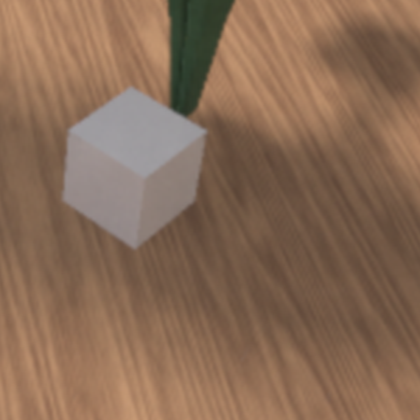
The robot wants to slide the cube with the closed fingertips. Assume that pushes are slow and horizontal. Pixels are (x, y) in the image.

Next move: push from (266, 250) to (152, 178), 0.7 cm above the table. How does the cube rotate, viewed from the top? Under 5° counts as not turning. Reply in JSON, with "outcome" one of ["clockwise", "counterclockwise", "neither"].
{"outcome": "counterclockwise"}
